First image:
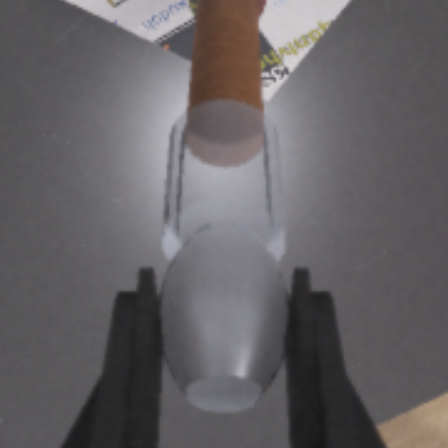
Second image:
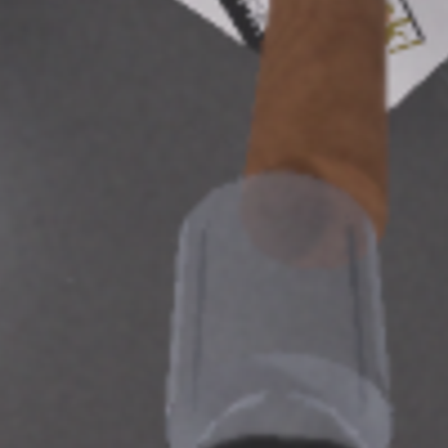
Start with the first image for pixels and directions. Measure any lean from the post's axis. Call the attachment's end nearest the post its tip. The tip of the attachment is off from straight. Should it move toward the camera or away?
away

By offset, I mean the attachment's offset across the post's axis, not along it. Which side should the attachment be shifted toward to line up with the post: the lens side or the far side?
the far side

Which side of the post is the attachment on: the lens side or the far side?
the lens side
